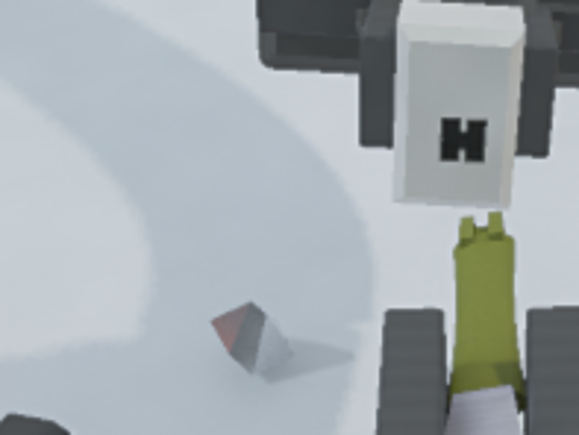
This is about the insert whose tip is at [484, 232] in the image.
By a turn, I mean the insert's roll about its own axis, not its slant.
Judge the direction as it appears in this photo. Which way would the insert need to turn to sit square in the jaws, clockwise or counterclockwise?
Clockwise

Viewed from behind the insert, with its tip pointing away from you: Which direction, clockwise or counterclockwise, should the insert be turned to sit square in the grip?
Clockwise
